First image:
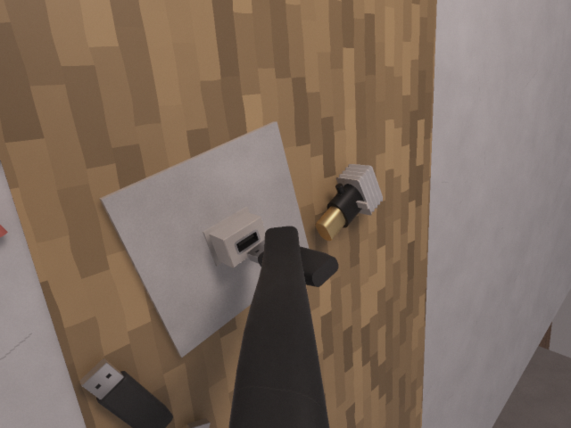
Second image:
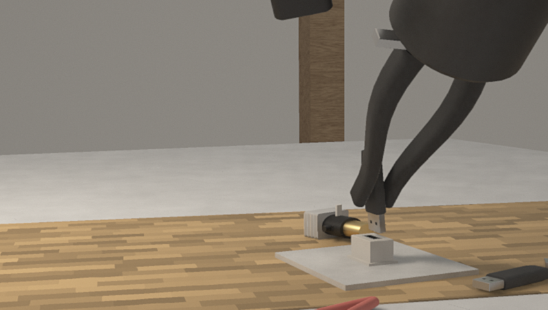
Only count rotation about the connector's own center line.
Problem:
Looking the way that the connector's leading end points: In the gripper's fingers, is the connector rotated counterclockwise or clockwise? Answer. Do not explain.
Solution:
counterclockwise
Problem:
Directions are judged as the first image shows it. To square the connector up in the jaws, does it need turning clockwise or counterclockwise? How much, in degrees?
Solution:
12° clockwise
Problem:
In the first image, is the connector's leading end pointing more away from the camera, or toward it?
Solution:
away
